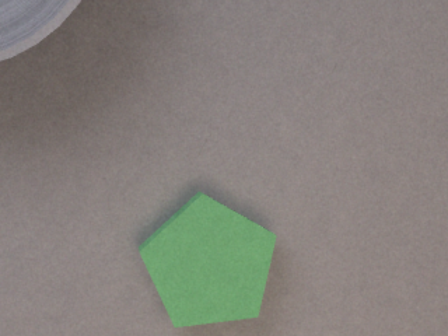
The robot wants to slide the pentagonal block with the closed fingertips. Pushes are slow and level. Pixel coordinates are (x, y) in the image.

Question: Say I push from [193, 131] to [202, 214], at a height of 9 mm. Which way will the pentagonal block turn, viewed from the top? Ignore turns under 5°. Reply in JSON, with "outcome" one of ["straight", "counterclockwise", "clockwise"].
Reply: {"outcome": "straight"}
